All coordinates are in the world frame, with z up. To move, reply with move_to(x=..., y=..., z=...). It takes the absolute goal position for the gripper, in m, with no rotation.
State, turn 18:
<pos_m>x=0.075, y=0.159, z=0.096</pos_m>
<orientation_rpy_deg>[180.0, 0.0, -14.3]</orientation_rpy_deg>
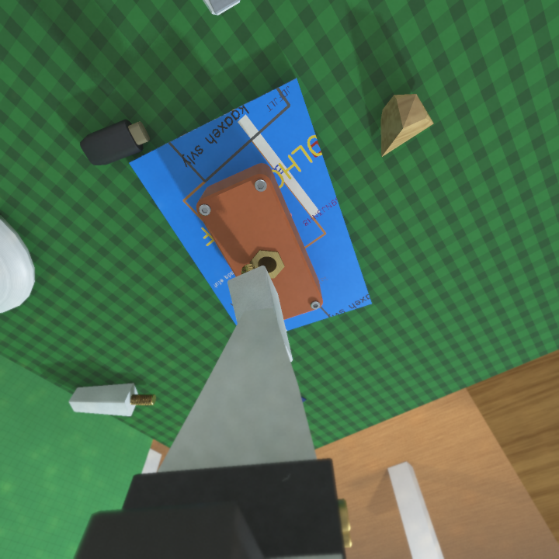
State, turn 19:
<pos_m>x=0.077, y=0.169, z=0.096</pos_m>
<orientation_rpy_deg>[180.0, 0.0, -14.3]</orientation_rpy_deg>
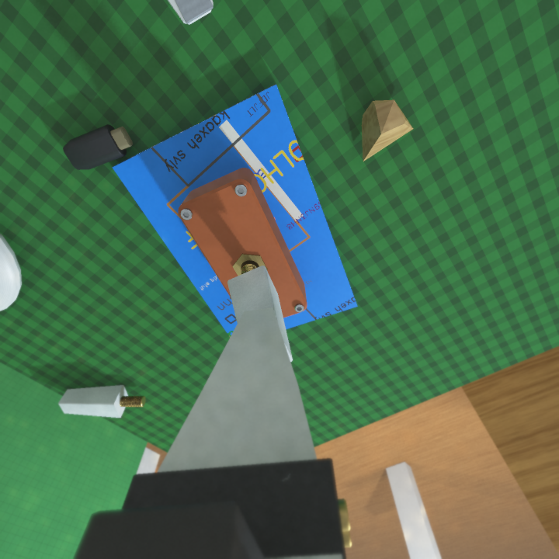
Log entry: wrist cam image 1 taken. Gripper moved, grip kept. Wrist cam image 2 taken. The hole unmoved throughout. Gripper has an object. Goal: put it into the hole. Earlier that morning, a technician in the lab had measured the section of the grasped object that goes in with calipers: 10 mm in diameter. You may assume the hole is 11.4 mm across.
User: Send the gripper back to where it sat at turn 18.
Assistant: move_to(x=0.075, y=0.159, z=0.096)
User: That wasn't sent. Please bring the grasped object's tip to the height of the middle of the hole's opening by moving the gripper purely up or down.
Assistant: move_to(x=0.077, y=0.169, z=0.093)
